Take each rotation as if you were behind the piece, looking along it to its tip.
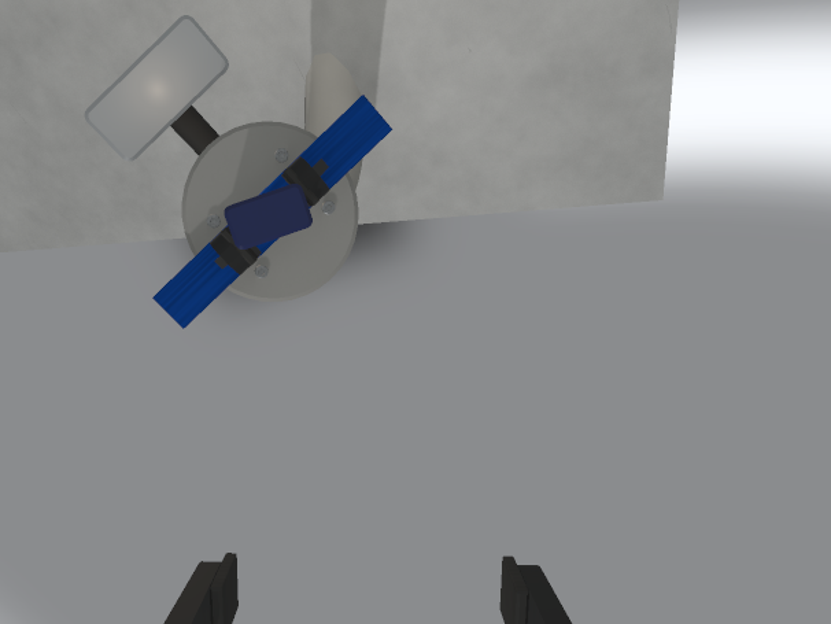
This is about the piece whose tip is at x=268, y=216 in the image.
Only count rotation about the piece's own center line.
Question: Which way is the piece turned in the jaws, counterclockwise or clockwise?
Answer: Counterclockwise
